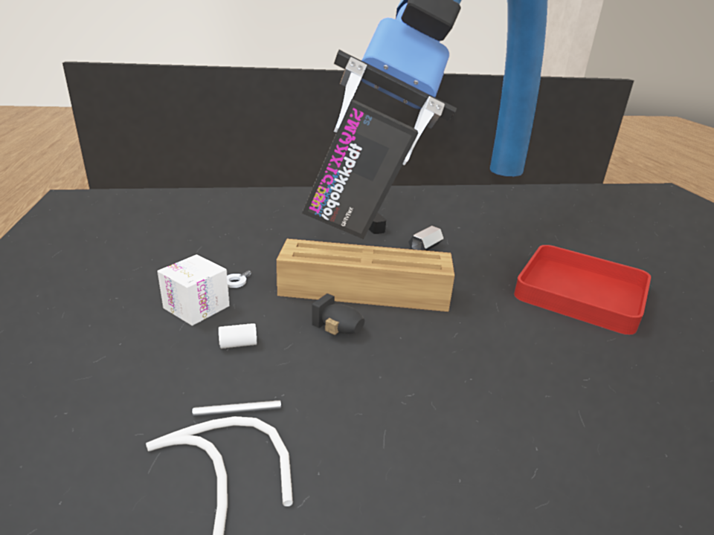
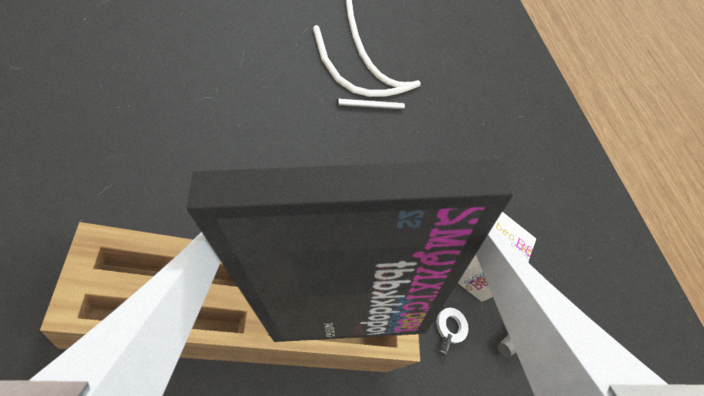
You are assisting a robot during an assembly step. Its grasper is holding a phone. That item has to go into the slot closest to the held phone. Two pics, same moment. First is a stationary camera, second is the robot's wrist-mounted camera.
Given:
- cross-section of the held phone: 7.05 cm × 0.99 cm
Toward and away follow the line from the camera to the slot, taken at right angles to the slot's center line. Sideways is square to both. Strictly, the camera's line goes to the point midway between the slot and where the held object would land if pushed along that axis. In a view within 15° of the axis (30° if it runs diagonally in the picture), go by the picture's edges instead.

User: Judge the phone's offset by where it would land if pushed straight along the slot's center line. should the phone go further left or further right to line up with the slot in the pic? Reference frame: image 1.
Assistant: further left

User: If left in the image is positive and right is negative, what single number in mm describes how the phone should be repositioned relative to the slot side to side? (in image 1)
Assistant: +3.1 mm

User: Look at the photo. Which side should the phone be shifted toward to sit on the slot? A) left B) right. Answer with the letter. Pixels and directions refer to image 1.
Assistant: A

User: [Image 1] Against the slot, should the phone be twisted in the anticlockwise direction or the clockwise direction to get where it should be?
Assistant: clockwise

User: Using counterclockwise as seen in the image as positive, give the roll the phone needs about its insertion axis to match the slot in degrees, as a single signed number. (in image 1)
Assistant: -3

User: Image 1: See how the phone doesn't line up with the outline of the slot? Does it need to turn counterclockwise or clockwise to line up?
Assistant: clockwise

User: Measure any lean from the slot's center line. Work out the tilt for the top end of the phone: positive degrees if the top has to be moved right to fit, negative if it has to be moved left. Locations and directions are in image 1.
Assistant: -21°

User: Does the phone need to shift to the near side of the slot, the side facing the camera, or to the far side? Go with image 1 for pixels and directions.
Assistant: near

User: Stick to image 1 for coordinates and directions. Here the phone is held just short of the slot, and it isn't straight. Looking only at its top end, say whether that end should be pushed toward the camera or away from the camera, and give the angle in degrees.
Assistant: Away from the camera, 4°

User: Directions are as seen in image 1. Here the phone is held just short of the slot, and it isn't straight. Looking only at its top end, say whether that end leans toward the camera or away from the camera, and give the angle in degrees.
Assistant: Toward the camera, 4°

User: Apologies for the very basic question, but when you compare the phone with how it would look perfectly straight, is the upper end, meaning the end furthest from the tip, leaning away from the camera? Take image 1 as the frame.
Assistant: No

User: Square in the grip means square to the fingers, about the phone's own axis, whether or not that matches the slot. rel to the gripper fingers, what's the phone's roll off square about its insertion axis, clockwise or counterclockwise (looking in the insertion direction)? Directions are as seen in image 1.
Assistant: counterclockwise
